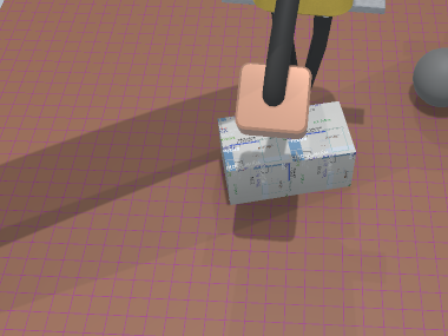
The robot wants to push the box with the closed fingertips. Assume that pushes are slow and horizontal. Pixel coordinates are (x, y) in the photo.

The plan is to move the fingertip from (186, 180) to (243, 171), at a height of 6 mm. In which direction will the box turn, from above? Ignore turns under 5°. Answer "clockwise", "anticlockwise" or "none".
none
